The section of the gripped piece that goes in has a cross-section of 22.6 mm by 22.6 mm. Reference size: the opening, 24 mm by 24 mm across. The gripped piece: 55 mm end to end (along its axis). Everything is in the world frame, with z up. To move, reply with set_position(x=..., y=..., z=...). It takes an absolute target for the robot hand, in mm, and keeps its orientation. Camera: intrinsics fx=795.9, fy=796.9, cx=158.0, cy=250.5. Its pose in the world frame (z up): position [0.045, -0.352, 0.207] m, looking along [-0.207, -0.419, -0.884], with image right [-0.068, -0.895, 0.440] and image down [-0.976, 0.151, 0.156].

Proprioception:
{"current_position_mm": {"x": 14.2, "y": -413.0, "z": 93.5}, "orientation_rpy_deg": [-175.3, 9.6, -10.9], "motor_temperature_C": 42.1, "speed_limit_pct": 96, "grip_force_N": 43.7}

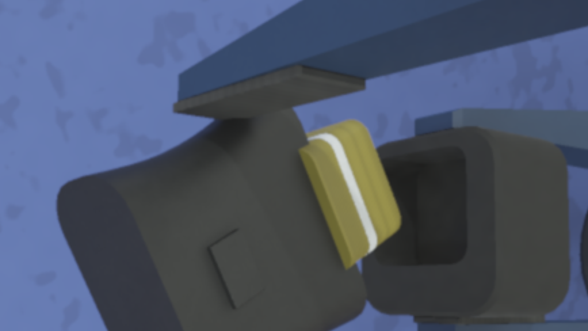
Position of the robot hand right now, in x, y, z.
{"x": 14.2, "y": -413.0, "z": 93.5}

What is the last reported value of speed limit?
96%

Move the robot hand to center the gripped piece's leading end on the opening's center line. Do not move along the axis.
set_position(x=11.0, y=-412.2, z=92.5)
